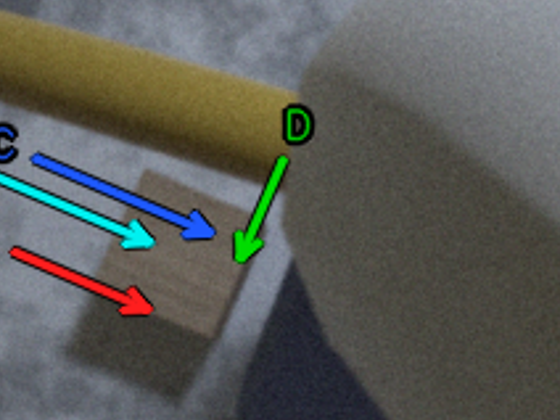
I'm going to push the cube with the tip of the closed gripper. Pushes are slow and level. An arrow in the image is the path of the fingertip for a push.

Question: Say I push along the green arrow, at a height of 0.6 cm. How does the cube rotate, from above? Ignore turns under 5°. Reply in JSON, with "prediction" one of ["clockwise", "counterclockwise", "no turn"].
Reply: {"prediction": "clockwise"}
